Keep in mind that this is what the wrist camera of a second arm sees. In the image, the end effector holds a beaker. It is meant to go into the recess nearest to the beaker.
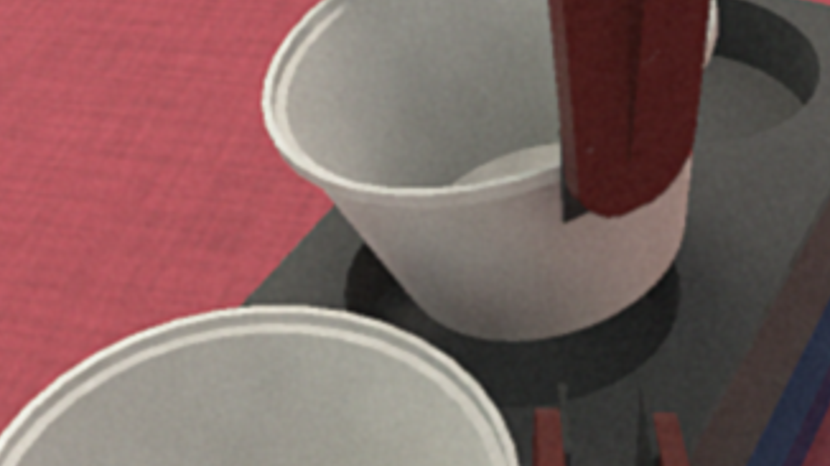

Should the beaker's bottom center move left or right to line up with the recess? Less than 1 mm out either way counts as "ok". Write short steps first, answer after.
Bottom at (542, 235), recess at (511, 284)
Gap along the axis ≈ 7.5 mm
Pushed straight in, it lands at (542, 275)
Its miss has a component of 31.0 px right
Scale that way ≈ 6.91 px/mm
Offset = 31.0 / 6.91 = 4.5 mm
Answer: left
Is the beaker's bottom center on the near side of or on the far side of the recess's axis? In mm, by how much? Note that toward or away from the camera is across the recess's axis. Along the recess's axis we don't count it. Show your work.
Bottom at (542, 235), recess at (511, 284)
Gap along the axis ≈ 7.5 mm
Pushed straight in, it lands at (542, 275)
Its miss has a component of 8.2 px to the far side
Scale that way ≈ 4.62 px/mm
Offset = 8.2 / 4.62 = 1.8 mm
Answer: far side, 1.8 mm
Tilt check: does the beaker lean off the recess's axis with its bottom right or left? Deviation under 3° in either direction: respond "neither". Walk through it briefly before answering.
Bottom at (542, 235)
30 mm back along its center line: (491, 68)
If it were straight, that would be at (540, 60)
The difference has a component of 48.6 px left
At about 7.56 px/mm, that's 48.6 / 7.56 = 6.4 mm
Its top leans asin(6.4 / 30) = 12° that way, so its bottom points right
Answer: right
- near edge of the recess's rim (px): (512, 407)
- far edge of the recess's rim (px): (511, 180)
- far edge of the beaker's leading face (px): (538, 147)
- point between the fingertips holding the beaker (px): (484, 74)
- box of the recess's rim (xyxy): [345, 180, 680, 406]
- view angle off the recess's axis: 48°
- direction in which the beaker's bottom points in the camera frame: [0.25, 0.80, 0.55]
